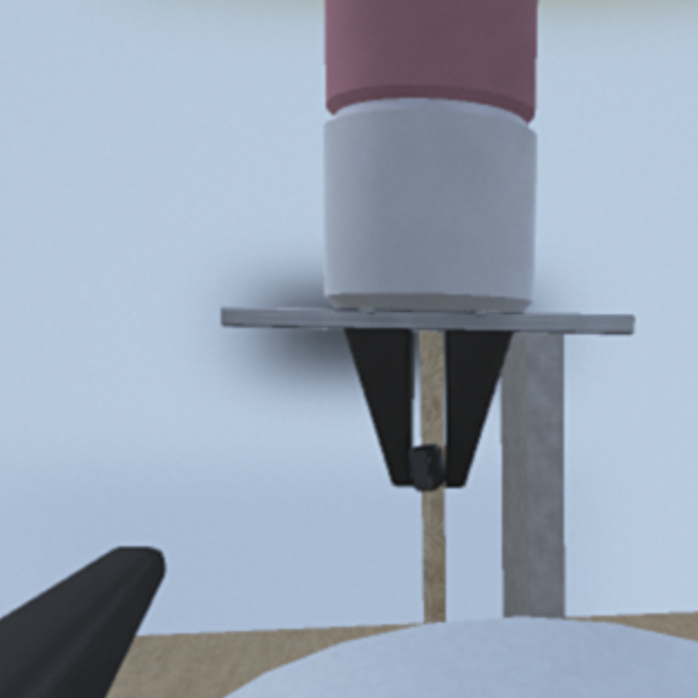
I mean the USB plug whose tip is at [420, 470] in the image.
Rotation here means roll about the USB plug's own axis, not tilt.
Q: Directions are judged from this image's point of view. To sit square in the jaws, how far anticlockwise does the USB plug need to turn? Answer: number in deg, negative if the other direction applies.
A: -8
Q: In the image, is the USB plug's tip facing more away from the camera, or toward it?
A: toward
